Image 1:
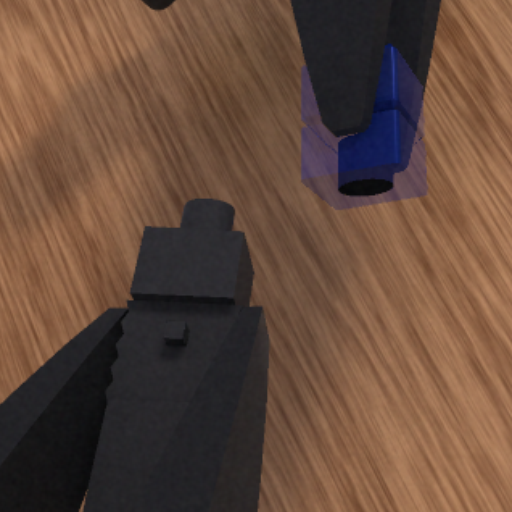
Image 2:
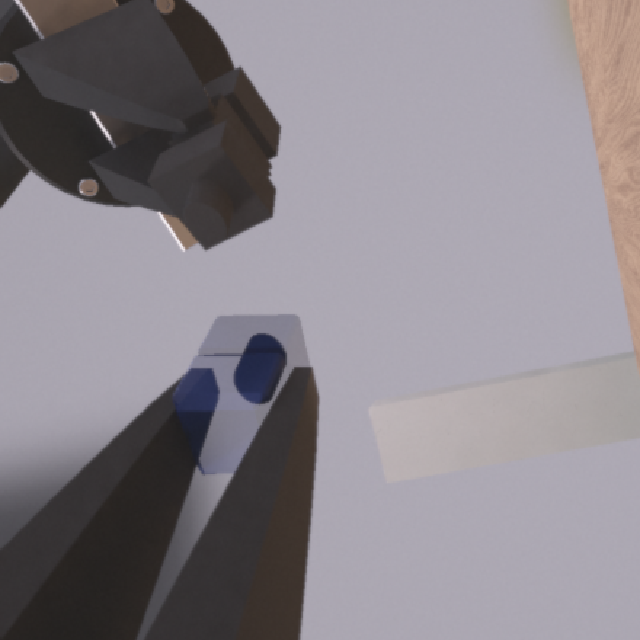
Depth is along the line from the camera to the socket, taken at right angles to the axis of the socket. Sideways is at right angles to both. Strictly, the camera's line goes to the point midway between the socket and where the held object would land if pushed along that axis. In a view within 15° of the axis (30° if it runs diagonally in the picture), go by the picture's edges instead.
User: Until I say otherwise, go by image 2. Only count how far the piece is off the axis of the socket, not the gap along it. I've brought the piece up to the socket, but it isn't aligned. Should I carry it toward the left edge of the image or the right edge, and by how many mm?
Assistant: The right edge, 19.9 mm
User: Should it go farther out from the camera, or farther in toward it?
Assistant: Farther out from the camera, 20.2 mm.
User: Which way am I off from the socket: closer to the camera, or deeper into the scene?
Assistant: Closer to the camera.
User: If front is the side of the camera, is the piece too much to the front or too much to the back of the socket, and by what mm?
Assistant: Too much to the front, 20.2 mm.
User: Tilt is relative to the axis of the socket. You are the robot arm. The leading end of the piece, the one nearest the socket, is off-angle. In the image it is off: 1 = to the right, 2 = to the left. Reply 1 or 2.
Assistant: 1
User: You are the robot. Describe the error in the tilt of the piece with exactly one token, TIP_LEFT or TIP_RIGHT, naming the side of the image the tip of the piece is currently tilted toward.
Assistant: TIP_RIGHT
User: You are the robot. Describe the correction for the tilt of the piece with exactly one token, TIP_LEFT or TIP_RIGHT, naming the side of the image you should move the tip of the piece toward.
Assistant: TIP_LEFT
